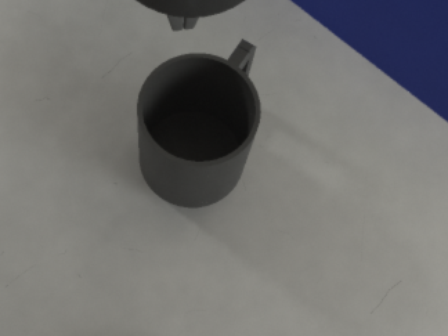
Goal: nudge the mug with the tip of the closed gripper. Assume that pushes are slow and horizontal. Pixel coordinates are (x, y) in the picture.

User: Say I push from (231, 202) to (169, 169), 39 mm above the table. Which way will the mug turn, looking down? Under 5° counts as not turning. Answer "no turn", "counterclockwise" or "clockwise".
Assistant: clockwise
